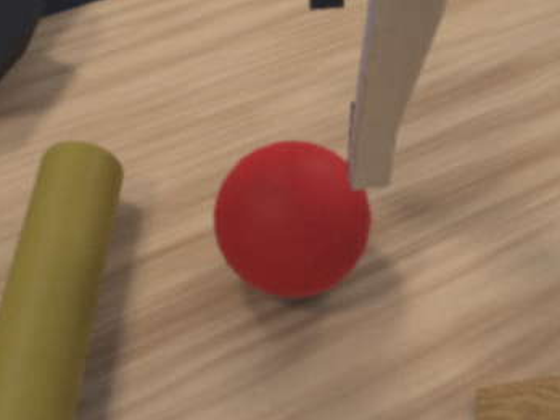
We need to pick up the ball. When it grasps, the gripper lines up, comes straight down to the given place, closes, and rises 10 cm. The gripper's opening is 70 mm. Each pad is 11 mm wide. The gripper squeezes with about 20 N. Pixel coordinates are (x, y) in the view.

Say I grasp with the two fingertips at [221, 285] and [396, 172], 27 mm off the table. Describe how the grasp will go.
It's held firmly, and lifts cleanly.
